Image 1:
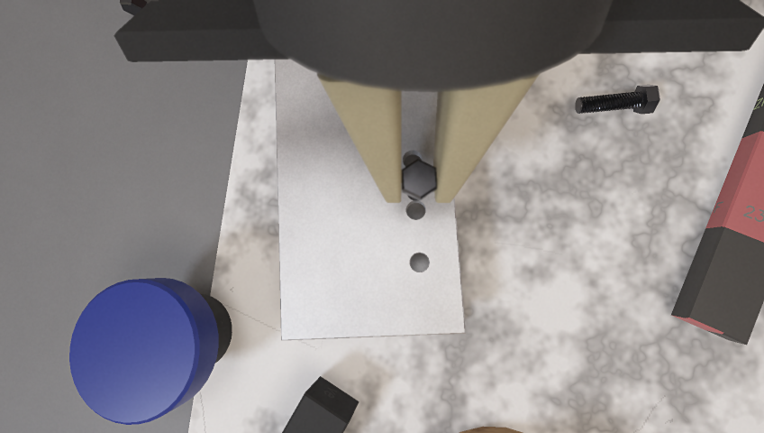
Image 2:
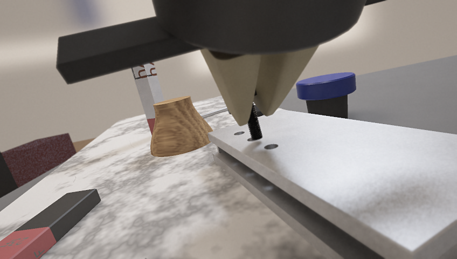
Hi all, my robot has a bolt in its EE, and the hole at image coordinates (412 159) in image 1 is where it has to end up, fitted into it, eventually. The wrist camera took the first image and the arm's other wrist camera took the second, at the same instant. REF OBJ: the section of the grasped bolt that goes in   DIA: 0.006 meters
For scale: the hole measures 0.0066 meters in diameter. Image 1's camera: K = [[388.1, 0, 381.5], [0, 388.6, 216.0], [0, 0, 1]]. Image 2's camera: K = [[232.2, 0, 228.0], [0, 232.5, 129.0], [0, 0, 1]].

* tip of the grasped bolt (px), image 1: [415, 192]
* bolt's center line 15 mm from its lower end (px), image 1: [417, 184]
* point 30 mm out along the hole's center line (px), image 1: [408, 129]
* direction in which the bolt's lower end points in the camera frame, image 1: [0.05, 0.08, 1.00]
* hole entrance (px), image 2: [271, 146]
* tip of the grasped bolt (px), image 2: [257, 138]
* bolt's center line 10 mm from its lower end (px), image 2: [252, 119]
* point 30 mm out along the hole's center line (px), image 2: [259, 81]
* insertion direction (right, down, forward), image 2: [0.21, 0.94, 0.26]
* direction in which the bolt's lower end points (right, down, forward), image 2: [0.28, 0.93, 0.23]
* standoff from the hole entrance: 1.7 mm
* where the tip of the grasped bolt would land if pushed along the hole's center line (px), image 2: [257, 141]
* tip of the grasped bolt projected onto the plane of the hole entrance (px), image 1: [415, 193]
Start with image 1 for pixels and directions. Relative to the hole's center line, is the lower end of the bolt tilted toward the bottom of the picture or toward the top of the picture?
up
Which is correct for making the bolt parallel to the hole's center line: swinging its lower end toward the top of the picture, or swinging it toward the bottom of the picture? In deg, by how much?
2° down
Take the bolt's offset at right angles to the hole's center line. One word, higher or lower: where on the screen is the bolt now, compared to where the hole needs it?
lower
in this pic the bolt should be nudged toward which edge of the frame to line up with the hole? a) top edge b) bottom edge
a
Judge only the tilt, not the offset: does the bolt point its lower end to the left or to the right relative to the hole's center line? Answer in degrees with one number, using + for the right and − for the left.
-4
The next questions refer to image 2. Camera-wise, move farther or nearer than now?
Nearer
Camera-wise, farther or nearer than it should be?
Farther
